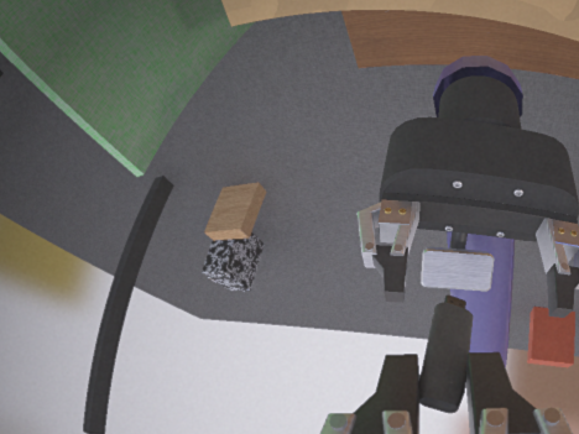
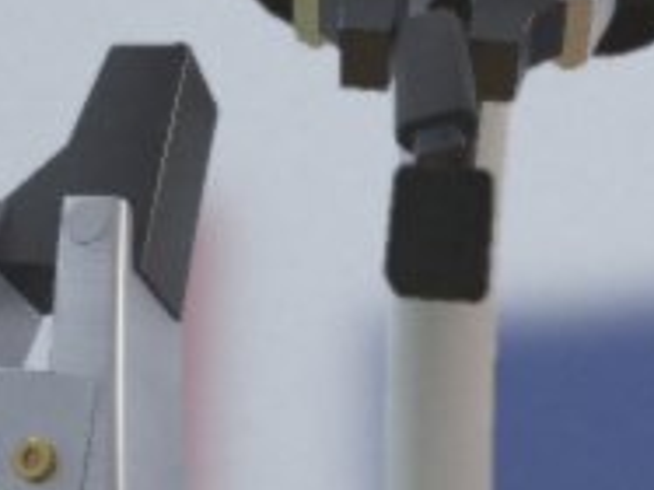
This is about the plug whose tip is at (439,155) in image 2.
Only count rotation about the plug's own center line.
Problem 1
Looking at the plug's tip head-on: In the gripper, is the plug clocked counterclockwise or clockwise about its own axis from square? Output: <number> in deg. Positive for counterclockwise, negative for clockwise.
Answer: +19
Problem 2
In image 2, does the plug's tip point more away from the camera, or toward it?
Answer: toward
